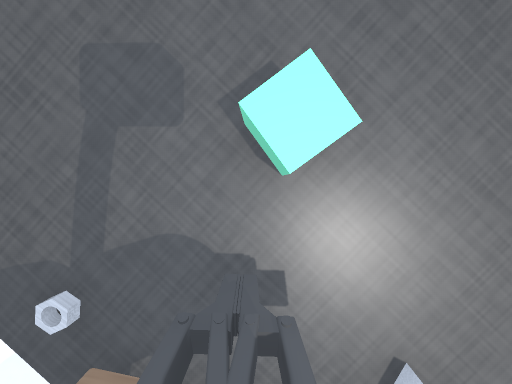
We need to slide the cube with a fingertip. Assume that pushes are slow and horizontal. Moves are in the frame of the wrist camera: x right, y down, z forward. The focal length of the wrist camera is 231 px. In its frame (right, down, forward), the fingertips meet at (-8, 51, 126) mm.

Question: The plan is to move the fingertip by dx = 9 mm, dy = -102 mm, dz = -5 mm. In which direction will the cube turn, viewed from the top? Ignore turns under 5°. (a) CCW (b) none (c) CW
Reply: c

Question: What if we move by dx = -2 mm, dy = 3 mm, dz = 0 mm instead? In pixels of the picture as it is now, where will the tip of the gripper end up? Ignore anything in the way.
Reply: (237, 290)

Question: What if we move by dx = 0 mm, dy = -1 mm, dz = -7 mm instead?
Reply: (240, 289)

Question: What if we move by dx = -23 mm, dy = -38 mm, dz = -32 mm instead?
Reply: (179, 224)
